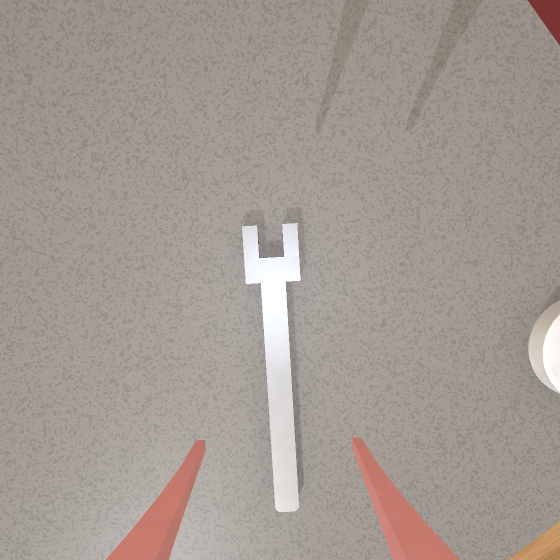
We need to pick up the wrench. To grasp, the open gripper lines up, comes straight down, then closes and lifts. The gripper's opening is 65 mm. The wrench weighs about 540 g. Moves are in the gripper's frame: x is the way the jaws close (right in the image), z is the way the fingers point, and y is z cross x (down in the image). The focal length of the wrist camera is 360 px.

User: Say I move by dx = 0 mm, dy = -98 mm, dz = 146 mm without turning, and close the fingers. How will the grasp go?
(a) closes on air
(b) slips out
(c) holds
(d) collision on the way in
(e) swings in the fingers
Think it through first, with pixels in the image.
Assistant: Open fingertips: [236, 237] and [314, 236]
Their height above the table: 7 mm
Way in: clear.
The fingers overlap it by 5 mm from their tips.
Width at the pads: 44 mm
Once gripped, the pads press on it head-on.
Weight: about 540 g
Center of mass: [277, 357], 102 mm horizontally from the middle of where it's gripped
That's more twist than the pads can resist.
Answer: e

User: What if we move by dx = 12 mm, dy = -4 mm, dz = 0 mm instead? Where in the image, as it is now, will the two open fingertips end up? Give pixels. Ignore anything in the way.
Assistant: [233, 436] and [379, 434]

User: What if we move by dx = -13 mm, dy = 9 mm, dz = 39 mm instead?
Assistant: [196, 423] and [313, 421]

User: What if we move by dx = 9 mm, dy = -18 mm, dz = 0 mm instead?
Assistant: [225, 405] and [372, 403]

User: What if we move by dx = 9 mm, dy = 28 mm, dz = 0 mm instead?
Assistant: [228, 504] and [372, 502]
